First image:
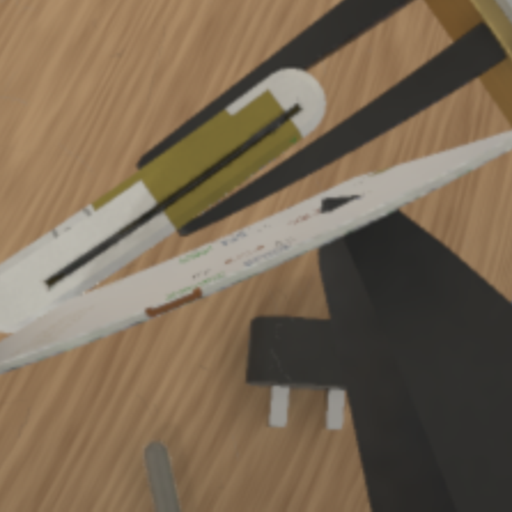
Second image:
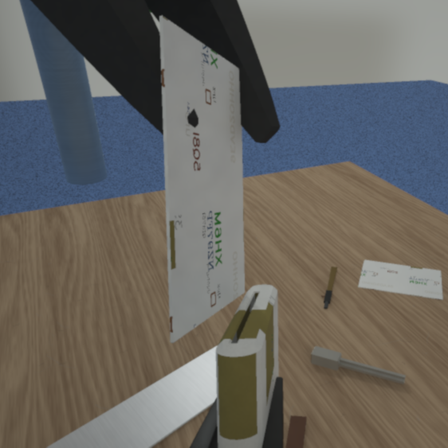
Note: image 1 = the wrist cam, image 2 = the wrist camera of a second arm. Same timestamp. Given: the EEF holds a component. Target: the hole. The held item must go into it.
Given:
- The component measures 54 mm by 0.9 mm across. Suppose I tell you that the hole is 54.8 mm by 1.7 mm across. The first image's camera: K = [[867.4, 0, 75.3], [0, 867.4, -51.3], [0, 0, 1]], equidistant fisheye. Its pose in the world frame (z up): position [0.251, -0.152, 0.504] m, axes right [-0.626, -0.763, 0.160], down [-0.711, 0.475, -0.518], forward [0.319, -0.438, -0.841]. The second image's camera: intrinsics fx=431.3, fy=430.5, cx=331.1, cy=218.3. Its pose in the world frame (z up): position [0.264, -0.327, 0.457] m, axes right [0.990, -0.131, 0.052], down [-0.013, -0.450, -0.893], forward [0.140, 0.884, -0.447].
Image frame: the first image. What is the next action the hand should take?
Roll the component 12° anticlockwise, as seen from its tail end. Shift the component 6.8 mm to the left and 8.3 mm toward the top of the picture. Then slide it straight in.

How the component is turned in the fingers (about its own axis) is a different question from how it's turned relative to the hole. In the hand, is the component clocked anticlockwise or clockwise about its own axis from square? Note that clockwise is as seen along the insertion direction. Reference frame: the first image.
anticlockwise
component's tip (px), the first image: [214, 243]
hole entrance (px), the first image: [174, 197]
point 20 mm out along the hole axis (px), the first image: [171, 194]
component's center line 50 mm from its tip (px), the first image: [223, 256]
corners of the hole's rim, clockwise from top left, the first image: [46, 278], [294, 104], [300, 111], [51, 286]
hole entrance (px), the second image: [247, 312]
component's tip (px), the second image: [214, 313]
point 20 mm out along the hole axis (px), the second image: [246, 253]
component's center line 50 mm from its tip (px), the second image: [210, 162]
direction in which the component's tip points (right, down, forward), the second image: [0.00, 1.00, 0.09]
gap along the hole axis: 0.2 mm
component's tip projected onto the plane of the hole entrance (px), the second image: [214, 313]
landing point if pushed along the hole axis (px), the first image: [214, 243]
